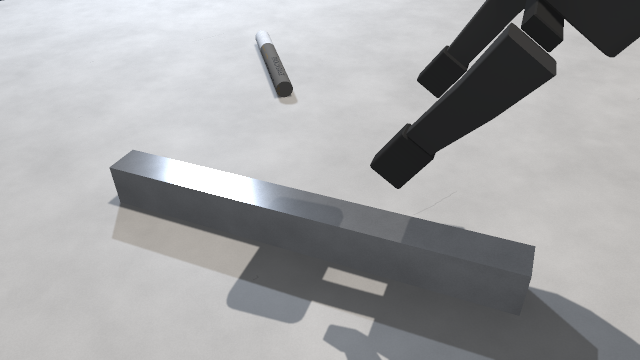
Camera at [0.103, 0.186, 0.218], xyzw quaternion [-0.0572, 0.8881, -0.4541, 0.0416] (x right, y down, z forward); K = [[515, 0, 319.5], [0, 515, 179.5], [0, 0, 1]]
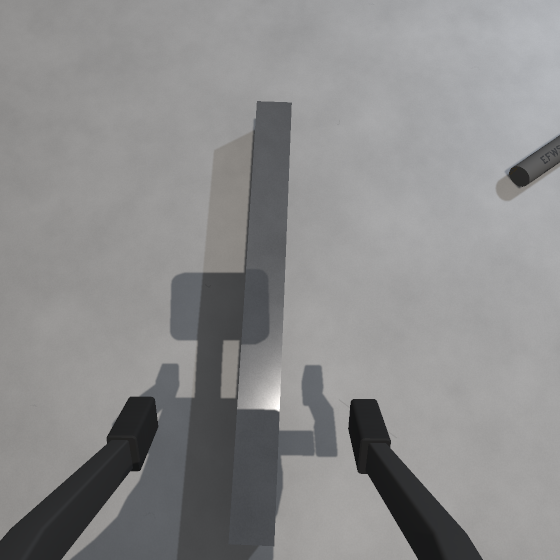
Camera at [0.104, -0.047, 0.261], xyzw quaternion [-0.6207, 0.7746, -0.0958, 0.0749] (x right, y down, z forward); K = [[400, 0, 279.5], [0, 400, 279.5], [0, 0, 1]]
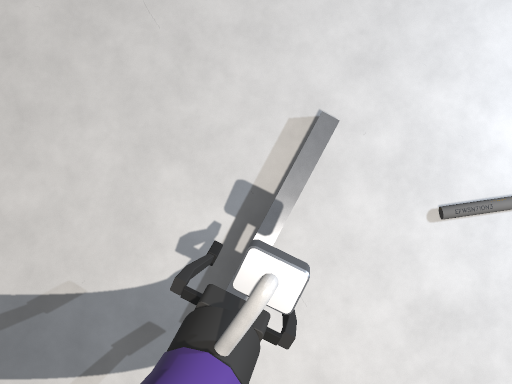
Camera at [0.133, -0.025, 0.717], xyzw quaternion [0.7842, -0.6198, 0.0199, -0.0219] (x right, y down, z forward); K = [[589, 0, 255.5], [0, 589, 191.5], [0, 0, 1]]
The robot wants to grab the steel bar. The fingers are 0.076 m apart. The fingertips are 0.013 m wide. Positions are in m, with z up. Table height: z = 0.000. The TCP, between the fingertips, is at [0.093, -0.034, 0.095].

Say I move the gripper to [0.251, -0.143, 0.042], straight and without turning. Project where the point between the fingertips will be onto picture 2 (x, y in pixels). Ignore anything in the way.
[376, 110]

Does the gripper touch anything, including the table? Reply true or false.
false

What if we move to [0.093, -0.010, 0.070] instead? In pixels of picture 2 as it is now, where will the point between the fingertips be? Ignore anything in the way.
[205, 421]

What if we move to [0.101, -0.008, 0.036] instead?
[210, 400]

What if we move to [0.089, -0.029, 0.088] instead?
[243, 425]

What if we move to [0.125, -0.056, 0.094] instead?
[289, 324]
